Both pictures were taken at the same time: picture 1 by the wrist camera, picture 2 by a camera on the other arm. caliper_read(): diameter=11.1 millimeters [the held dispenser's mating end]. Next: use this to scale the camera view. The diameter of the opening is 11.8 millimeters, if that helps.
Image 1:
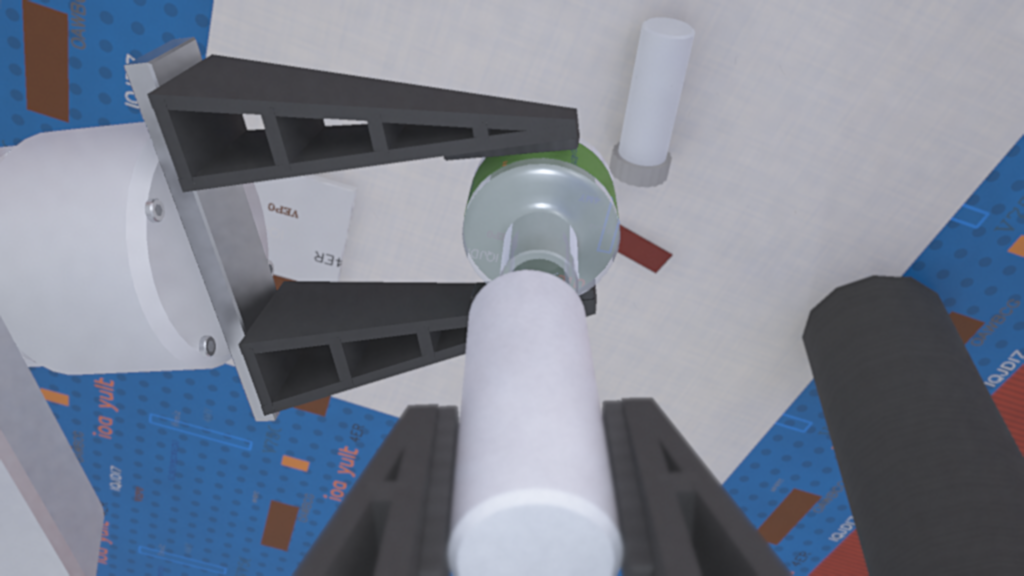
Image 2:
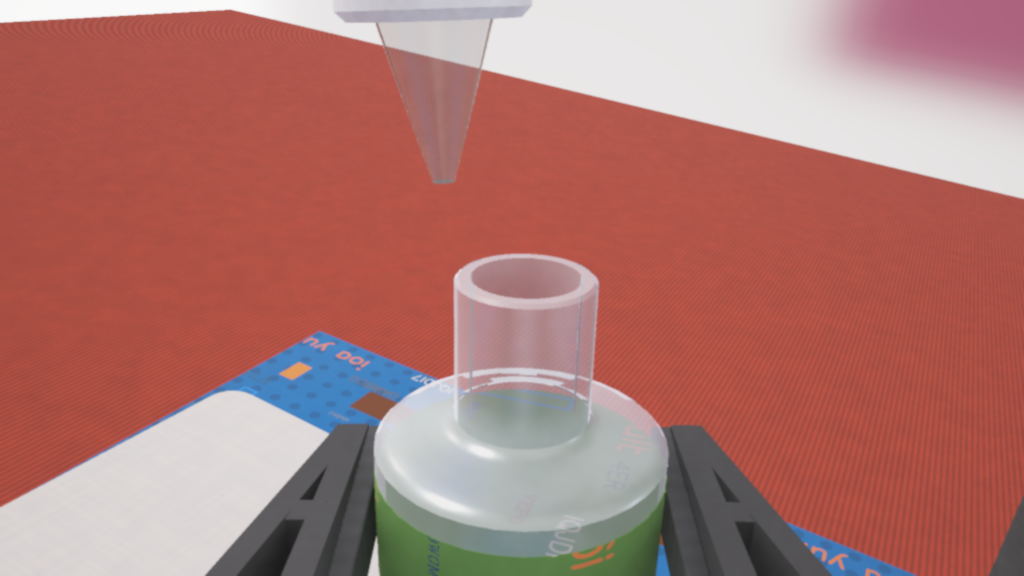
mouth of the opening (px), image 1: [538, 285]
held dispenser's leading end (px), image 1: [525, 275]
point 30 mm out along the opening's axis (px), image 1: [534, 383]
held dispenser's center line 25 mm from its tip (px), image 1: [528, 352]
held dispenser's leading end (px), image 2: [443, 181]
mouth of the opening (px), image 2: [526, 277]
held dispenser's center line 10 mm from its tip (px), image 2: [437, 77]
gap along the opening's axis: 10.3 mm
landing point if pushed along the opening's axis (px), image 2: [444, 278]
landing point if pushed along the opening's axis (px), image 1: [527, 247]
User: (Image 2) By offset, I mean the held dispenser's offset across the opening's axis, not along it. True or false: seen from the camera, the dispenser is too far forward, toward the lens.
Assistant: True
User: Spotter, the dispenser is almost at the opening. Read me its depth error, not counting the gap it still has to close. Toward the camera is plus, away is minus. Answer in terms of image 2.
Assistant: +0.7 mm
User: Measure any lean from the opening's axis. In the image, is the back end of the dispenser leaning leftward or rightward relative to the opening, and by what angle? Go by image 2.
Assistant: Leftward, 3°
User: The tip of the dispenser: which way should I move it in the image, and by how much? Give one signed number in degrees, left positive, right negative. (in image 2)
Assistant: 3°
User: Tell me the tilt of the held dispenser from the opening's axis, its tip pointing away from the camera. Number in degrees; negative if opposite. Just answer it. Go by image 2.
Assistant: -3
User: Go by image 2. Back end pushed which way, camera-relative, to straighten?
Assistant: Toward the camera.
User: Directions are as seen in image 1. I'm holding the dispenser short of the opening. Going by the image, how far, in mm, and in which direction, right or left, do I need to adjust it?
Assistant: 2.5 mm, right
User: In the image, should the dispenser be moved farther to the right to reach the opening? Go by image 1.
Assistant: Yes
